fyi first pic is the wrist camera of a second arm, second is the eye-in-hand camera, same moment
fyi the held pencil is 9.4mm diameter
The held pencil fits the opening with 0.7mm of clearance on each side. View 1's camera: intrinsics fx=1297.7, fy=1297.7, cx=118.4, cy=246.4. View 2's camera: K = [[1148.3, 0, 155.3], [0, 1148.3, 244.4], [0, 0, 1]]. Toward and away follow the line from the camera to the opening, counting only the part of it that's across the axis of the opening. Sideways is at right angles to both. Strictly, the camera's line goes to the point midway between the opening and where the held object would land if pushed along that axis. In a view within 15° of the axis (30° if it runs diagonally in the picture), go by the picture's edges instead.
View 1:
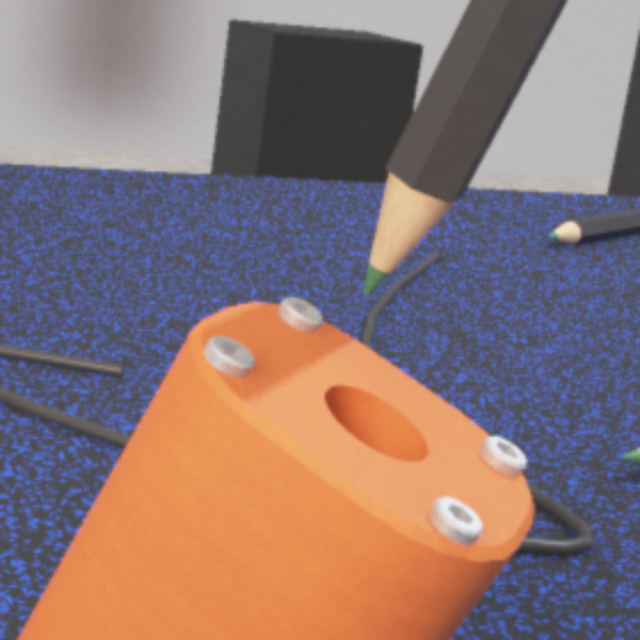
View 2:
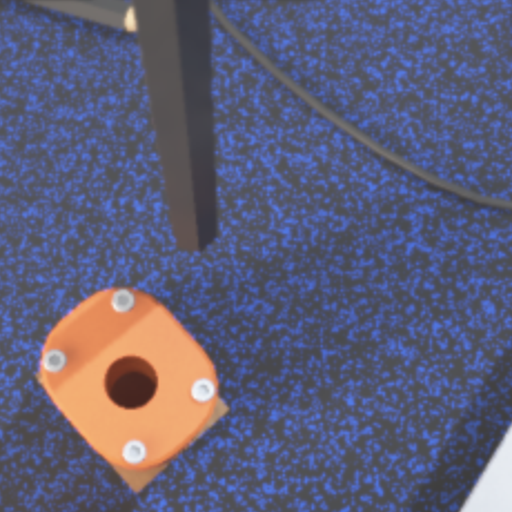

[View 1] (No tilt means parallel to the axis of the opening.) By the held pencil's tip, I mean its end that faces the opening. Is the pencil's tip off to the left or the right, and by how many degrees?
The right, 4°
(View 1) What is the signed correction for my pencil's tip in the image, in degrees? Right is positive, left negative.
-4°
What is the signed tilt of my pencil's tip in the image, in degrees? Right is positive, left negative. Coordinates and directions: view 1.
4°
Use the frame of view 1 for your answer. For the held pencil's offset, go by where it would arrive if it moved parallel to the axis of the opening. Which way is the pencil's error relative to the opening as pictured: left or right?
Left
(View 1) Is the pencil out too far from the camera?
Yes
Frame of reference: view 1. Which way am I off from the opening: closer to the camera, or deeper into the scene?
Deeper into the scene.
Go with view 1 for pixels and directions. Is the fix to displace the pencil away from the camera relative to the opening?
No
